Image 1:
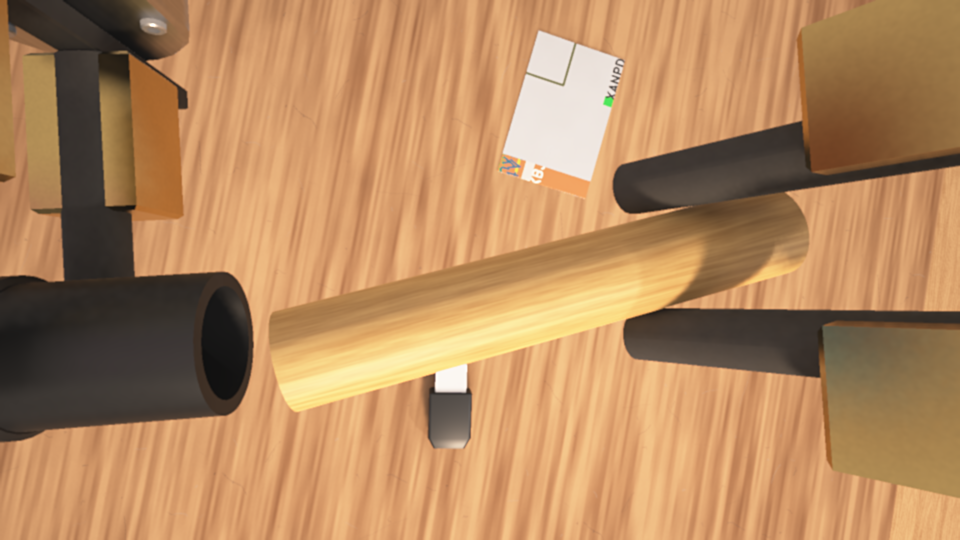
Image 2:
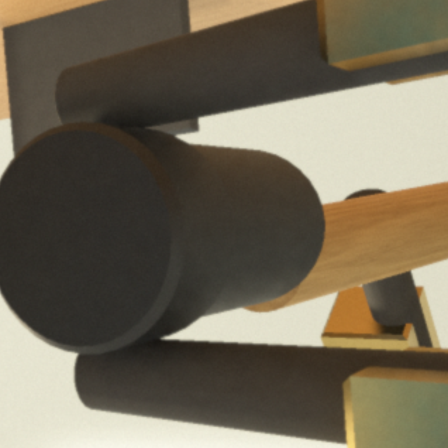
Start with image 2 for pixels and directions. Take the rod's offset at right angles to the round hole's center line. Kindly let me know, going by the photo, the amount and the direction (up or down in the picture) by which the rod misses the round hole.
Down, 7.2 mm
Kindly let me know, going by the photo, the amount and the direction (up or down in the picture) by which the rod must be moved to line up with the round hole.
Up, 7.2 mm
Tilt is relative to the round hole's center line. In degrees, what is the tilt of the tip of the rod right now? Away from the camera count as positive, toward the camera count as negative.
+11°
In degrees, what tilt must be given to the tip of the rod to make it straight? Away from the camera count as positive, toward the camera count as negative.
-11°
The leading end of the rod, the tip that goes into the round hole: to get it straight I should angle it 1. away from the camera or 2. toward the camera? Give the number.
2
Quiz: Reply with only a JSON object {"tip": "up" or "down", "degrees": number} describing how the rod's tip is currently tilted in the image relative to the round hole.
{"tip": "down", "degrees": 4}
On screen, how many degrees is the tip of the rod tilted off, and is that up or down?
4°, down
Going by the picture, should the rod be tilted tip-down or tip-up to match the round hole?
tip-up
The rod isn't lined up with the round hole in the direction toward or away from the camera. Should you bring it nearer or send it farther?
Nearer
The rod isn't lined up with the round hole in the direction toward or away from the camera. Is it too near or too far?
Too far
